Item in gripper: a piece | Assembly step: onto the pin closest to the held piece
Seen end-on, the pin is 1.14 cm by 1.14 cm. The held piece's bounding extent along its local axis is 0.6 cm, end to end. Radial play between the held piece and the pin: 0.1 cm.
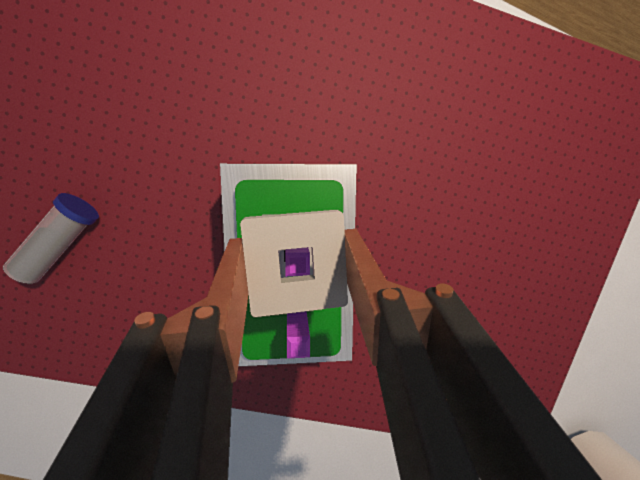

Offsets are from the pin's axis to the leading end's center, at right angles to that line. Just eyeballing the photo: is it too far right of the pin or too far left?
It's too far left.
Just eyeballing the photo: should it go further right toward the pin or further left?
It should go further right.
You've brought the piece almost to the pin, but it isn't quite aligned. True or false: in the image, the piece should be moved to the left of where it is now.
False
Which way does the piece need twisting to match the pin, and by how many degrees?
Clockwise, 4°
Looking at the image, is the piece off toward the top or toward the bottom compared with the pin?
It's off toward the top of the image.
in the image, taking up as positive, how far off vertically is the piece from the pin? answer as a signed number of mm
+6.8 mm
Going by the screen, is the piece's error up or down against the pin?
The error is up on the screen.
